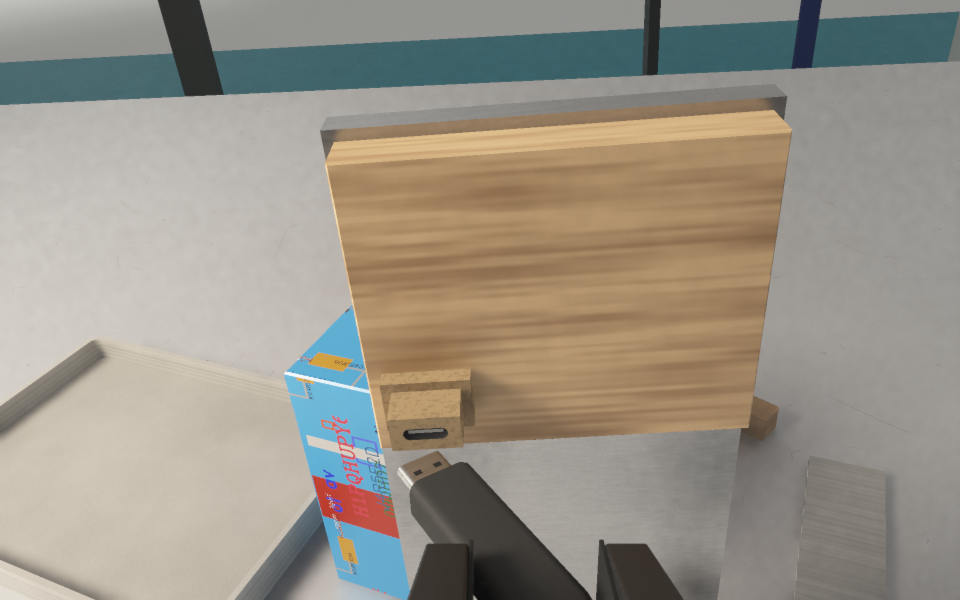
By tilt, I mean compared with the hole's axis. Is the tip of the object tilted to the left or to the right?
The tip is tilted to the left.

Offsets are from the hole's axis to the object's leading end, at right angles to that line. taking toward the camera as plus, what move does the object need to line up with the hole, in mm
-5.7 mm

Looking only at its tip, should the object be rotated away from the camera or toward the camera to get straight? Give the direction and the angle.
Toward the camera, 7°

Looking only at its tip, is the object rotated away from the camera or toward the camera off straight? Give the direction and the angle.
Away from the camera, 7°

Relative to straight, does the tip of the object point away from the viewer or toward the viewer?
away

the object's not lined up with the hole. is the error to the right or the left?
to the left

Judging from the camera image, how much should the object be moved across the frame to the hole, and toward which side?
0.8 mm toward the right

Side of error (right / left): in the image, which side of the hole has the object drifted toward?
Left

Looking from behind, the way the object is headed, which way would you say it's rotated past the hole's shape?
Clockwise.

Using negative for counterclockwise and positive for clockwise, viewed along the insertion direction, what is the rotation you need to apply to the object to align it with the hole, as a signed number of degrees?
-4°
